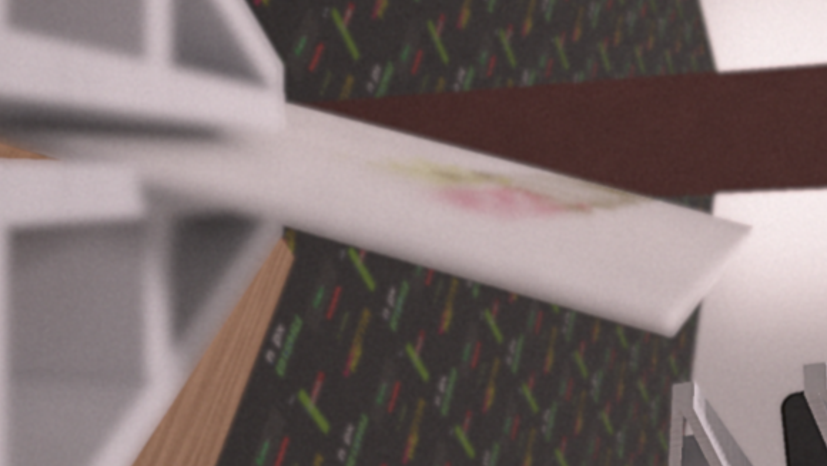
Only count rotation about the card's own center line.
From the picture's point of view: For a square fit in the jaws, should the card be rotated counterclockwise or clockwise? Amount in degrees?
counterclockwise, 15°
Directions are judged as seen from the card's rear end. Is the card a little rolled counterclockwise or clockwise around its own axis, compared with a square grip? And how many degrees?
clockwise, 15°
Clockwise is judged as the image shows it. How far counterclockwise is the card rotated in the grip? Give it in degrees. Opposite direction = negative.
-15
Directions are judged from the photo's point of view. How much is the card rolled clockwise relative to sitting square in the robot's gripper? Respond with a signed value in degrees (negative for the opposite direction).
15
